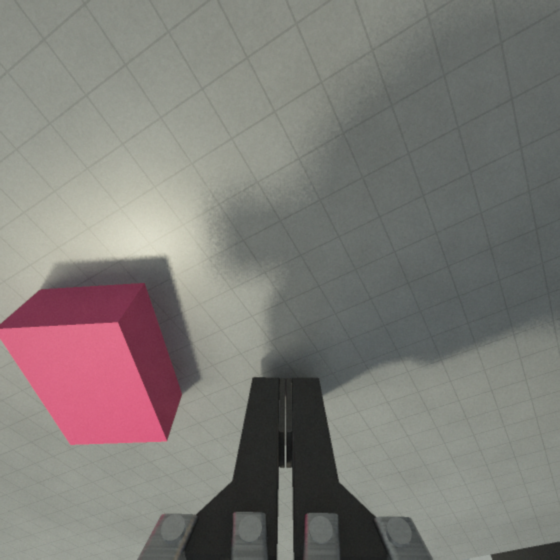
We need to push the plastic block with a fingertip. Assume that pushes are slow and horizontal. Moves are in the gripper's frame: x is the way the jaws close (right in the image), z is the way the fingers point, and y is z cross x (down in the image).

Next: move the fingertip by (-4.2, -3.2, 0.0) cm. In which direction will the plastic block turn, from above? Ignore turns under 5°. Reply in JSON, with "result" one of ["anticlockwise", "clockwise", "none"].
{"result": "anticlockwise"}
